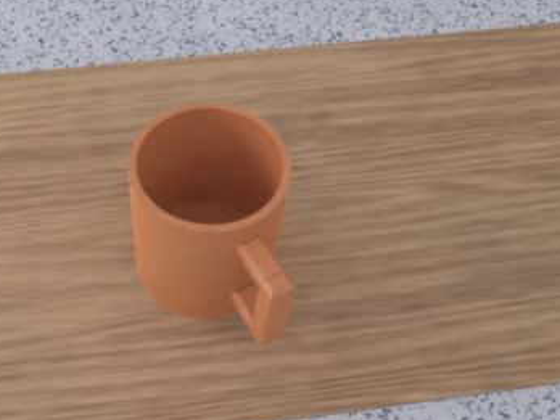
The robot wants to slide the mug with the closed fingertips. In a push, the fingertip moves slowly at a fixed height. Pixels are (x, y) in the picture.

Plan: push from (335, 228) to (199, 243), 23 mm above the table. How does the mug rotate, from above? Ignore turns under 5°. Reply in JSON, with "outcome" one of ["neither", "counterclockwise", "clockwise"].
{"outcome": "neither"}

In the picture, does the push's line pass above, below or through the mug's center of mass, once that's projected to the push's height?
Through it

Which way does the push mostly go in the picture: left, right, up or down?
left
